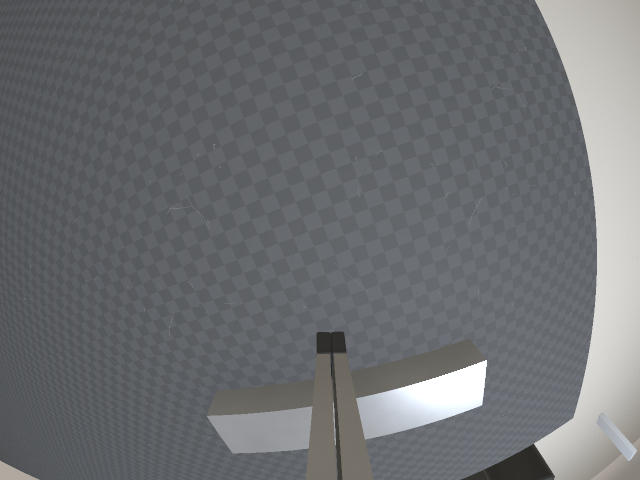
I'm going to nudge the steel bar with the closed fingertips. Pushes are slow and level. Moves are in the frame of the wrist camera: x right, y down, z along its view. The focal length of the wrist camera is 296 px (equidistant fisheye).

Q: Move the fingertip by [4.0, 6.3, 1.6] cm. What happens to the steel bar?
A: It slides, and turns clockwise by about 30° (seen from above).
